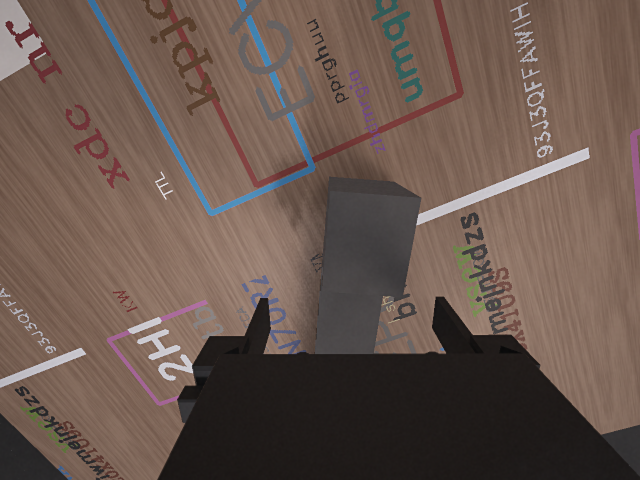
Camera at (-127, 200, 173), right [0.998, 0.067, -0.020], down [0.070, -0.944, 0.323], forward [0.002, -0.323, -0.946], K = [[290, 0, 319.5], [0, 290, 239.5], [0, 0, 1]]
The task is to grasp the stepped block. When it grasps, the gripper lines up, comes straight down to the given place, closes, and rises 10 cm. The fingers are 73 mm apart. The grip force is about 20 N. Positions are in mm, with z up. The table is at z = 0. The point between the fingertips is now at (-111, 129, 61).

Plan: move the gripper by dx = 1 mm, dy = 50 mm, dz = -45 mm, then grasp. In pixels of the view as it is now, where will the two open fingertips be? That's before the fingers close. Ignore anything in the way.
(288, 186) and (424, 184)

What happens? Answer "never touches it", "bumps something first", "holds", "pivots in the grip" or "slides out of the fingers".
holds
